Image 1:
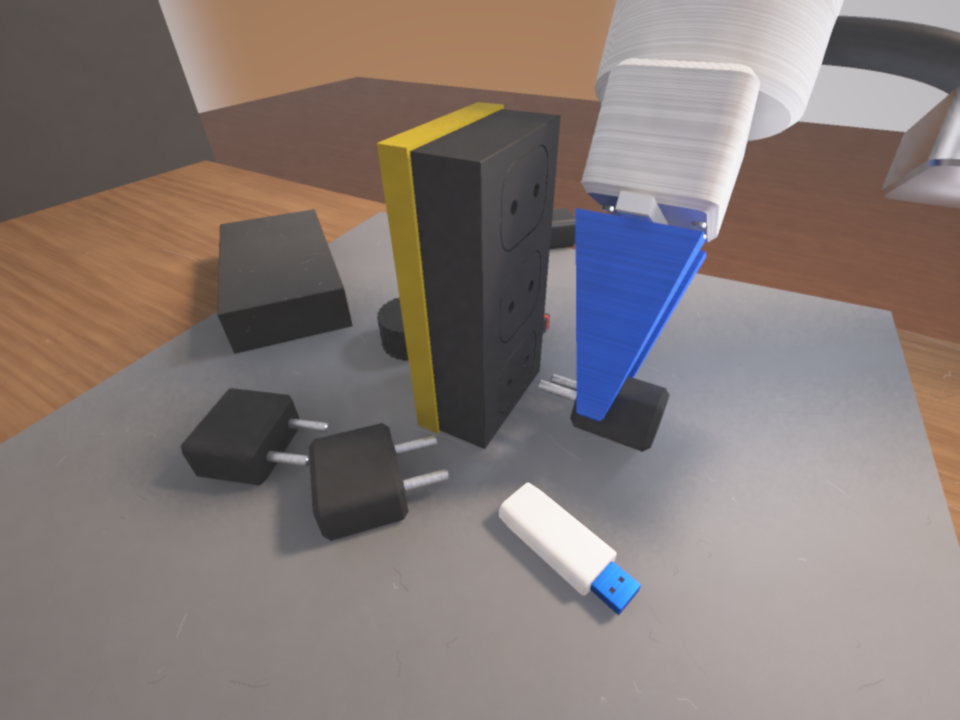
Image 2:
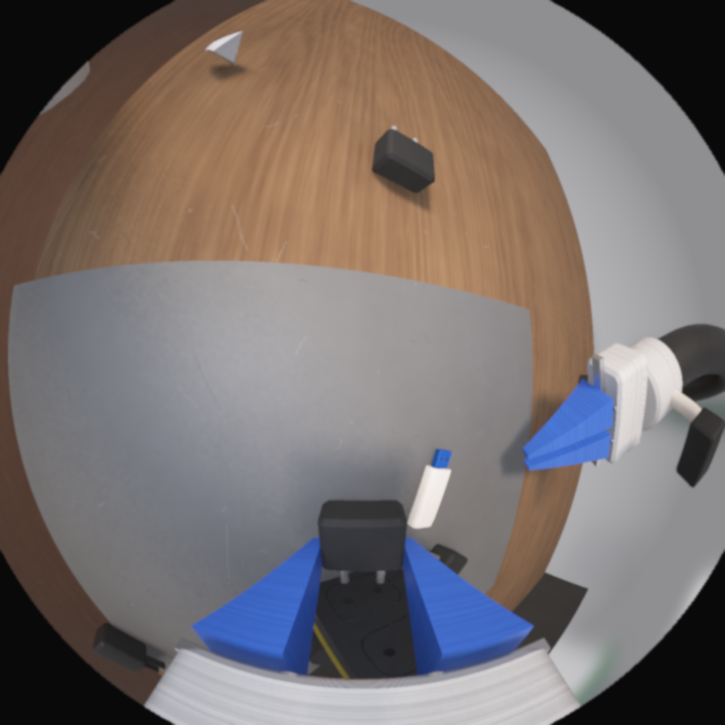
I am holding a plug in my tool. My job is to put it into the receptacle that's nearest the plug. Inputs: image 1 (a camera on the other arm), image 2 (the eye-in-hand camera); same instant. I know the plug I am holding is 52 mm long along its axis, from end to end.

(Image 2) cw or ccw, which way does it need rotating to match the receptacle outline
ccw
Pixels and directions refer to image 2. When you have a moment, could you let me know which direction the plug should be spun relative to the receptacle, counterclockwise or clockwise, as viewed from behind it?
Counterclockwise
